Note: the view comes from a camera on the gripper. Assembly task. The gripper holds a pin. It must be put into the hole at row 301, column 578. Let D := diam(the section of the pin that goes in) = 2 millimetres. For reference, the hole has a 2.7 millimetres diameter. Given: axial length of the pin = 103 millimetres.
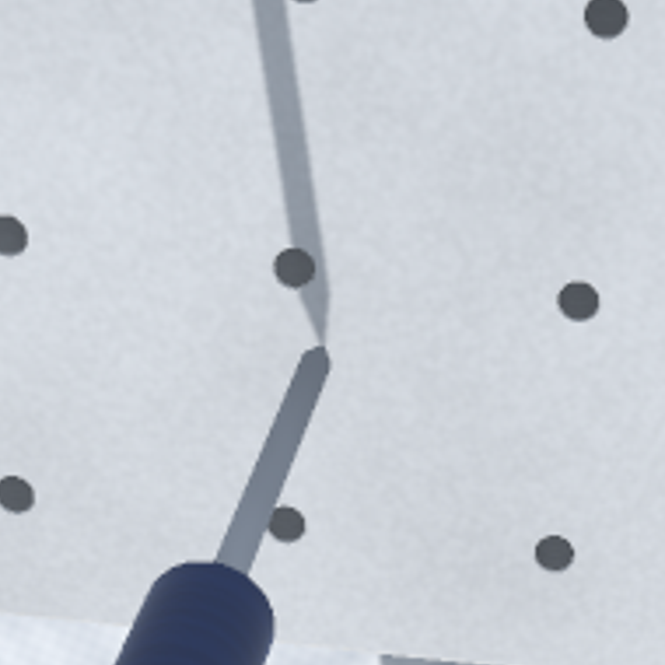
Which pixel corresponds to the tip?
(322, 346)
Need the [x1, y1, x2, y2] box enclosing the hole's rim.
[558, 281, 598, 320]
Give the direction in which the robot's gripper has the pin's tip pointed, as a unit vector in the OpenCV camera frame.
[0.03, -0.53, 0.85]
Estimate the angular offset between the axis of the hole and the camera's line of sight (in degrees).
22.1
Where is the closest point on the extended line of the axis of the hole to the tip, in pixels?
(578, 301)
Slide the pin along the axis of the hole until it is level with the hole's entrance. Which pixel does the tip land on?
(322, 346)
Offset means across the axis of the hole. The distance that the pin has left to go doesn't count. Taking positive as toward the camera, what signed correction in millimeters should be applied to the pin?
+7.6 mm
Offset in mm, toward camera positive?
-7.6 mm
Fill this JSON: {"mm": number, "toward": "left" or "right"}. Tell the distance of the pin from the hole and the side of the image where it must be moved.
{"mm": 15.8, "toward": "right"}
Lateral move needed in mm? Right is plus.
15.8 mm
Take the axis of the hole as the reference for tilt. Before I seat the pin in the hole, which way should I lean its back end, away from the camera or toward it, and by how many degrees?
Away from the camera, by 1.8 degrees.
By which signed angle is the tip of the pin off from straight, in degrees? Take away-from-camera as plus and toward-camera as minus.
+1.8°
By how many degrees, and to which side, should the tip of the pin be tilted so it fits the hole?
1.5° to the left
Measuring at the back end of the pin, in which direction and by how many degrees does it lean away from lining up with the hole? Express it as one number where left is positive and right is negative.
+1.5°
